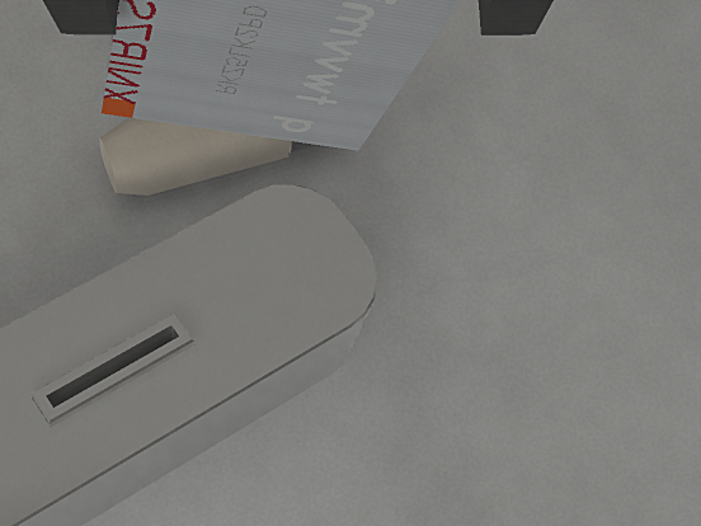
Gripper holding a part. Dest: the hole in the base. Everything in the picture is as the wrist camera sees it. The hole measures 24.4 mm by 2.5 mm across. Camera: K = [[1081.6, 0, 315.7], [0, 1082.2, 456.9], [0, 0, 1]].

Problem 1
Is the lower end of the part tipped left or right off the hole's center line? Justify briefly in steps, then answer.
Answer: Lower end at (233, 123)
10 mm back along its center line: (257, 66)
If it were straight, that would be at (241, 55)
The difference has a component of 15.3 px right
At about 11.99 px/mm, that's 15.3 / 11.99 = 1.3 mm
Its back end leans asin(1.3 / 10) = 7° that way, so its lower end points left
So: left
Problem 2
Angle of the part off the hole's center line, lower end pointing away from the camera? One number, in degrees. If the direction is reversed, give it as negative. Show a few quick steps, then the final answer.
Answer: Lower end at (233, 123)
10 mm back along its center line: (257, 66)
If it were straight, that would be at (241, 55)
The difference has a component of 10.1 px towards the camera
At about 10.38 px/mm, that's 10.1 / 10.38 = 1.0 mm
Its back end leans asin(1.0 / 10) = 6° that way, so its lower end points away from the camera
So: +6
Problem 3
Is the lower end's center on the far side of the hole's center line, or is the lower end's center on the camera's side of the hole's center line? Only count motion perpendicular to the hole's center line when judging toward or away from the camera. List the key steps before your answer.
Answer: Lower end at (233, 123), hole at (113, 365)
Gap along the axis ≈ 85.9 mm
Pushed straight in, it lands at (201, 413)
Its miss has a component of 48.2 px towards the camera
Scale that way ≈ 5.63 px/mm
Offset = 48.2 / 5.63 = 8.6 mm
So: camera's side
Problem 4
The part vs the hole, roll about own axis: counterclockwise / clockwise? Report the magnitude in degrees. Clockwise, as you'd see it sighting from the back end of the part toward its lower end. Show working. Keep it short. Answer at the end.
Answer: Across its lower end, its midline runs from (101, 103) to (358, 141)
Matched to the hole, that would run from (121, 177) to (337, 72)
So it's rolled about 34° clockwise
So: clockwise, 34°
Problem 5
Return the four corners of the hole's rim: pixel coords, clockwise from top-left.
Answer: (45, 395), (171, 324), (179, 336), (53, 407)
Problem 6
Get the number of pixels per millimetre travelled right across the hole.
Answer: 6.1
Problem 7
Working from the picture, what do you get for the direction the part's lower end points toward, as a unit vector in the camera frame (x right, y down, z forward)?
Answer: [-0.27, 0.18, 0.95]
